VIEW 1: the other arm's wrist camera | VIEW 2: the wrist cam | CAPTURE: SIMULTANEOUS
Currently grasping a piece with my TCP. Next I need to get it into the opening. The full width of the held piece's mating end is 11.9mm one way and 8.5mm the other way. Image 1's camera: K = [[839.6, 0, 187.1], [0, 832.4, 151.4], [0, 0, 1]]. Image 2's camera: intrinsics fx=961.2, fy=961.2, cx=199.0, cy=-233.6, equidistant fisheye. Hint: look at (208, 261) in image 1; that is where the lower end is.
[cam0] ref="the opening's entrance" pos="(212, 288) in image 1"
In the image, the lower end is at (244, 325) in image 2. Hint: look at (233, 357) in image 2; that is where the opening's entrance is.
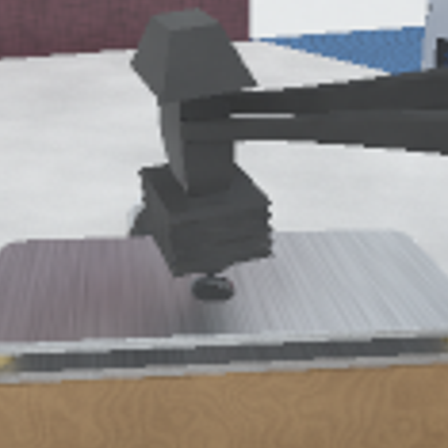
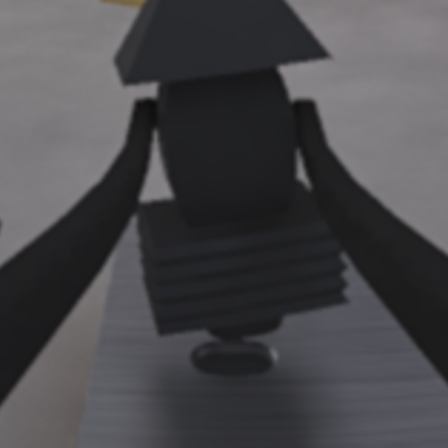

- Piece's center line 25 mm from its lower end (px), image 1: (198, 155)
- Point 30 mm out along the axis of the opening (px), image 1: (213, 155)
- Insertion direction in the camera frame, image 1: [0.00, 0.96, 0.28]
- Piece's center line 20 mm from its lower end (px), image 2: (232, 206)
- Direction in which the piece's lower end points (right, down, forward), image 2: [0.10, 0.99, -0.10]
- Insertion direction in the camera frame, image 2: [0.00, 1.00, 0.01]
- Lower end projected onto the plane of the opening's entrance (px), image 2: (243, 355)
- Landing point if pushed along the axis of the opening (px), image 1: (208, 285)
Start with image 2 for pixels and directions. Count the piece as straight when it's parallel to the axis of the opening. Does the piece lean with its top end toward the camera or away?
away
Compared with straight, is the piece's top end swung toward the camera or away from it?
The top end is swung away from the camera.
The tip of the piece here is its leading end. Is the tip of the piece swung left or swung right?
It's swung right.
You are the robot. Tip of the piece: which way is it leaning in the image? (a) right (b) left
a
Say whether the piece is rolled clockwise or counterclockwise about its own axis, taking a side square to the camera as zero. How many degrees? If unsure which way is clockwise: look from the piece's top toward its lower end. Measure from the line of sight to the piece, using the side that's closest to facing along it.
9 degrees counterclockwise
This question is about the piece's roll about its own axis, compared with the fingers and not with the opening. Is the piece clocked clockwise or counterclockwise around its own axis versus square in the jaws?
Counterclockwise
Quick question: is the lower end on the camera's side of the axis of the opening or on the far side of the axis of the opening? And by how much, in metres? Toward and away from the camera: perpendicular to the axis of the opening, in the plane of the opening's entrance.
0.001 m to the far side
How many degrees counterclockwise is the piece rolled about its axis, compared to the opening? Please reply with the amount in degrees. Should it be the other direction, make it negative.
10
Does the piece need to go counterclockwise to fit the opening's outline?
No
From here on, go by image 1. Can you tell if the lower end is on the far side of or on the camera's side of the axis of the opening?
Far side
